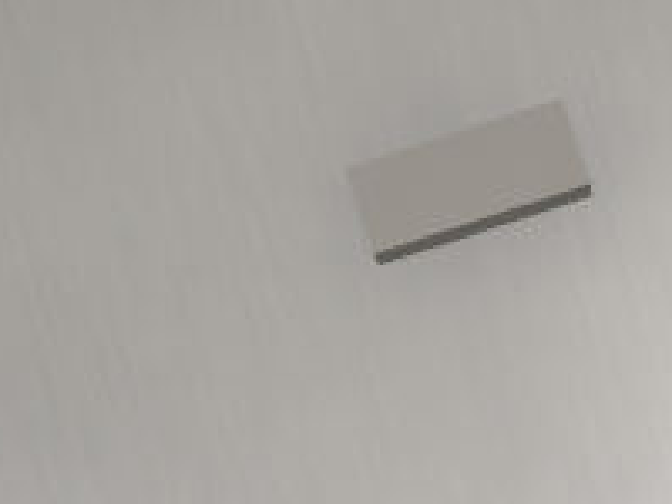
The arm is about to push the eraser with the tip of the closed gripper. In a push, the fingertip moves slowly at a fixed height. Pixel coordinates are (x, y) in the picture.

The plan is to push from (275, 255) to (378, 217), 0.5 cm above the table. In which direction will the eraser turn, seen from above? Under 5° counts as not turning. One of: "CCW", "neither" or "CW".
neither

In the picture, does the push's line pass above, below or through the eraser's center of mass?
Through it

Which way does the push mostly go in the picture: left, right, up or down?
right
